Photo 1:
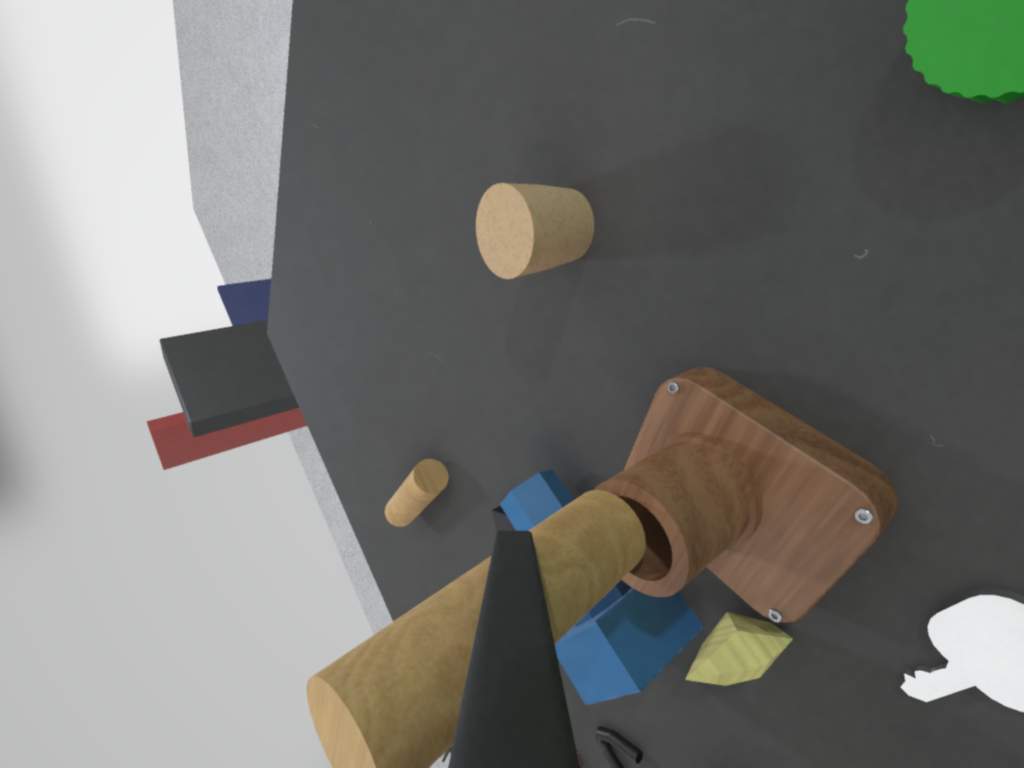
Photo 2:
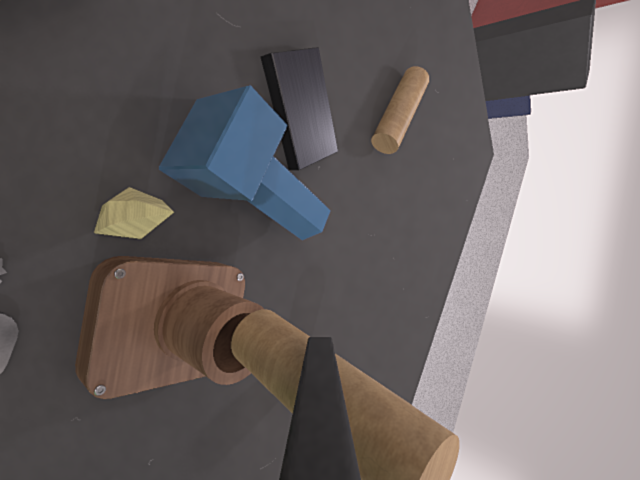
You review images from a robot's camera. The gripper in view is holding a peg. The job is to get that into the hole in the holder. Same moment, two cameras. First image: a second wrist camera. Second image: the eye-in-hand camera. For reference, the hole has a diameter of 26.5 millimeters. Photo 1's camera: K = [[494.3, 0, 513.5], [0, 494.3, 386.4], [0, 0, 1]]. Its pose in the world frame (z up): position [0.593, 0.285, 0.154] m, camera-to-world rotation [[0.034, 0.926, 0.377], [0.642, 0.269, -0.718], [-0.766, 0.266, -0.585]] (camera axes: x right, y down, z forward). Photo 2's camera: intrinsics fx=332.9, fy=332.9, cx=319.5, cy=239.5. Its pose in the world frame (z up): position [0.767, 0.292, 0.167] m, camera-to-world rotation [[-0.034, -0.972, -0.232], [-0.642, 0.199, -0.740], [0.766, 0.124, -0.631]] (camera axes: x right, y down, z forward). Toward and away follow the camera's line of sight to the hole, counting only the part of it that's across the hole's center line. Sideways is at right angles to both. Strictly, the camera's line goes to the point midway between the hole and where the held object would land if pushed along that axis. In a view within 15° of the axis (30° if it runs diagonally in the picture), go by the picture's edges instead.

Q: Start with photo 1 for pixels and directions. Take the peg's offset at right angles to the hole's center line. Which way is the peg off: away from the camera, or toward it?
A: away
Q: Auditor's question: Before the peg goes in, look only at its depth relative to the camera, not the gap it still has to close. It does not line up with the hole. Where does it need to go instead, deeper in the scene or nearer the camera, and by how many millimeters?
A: Nearer the camera, 5.1 mm
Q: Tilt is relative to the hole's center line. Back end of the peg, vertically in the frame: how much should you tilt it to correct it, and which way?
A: 3.7°, up
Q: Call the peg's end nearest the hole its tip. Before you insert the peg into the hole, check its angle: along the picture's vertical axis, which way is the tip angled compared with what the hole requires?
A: Up
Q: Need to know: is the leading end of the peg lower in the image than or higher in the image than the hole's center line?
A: higher
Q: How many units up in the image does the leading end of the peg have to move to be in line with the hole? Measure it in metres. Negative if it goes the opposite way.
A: -0.0061
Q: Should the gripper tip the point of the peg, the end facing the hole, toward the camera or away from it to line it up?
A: Toward the camera
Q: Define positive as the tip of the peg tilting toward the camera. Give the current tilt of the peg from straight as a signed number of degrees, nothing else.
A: -8.6
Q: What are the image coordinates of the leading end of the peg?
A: (607, 529)
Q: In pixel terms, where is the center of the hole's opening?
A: (633, 538)
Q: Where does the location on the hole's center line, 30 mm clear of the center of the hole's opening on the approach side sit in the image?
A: (561, 589)
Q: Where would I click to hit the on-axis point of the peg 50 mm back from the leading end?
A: (492, 622)
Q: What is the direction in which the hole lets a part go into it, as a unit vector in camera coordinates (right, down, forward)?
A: [0.77, -0.27, 0.59]
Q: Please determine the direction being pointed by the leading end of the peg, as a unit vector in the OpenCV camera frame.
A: [0.67, -0.23, 0.71]
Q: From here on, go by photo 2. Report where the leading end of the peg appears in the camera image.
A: (257, 336)
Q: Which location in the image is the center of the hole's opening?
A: (239, 342)
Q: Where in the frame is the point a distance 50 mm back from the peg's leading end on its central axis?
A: (334, 398)
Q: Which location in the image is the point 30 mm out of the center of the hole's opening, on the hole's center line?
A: (288, 367)
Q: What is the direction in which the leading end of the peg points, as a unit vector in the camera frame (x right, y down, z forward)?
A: [-0.67, -0.23, 0.71]
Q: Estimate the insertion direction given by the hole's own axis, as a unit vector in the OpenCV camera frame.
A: [-0.77, -0.12, 0.63]
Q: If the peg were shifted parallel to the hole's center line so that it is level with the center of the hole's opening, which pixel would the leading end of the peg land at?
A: (253, 334)
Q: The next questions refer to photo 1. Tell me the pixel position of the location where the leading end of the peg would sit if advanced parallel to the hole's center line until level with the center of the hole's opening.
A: (612, 526)
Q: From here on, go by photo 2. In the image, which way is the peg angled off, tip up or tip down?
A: Tip up
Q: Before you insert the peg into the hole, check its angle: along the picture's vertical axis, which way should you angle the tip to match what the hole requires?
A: Down
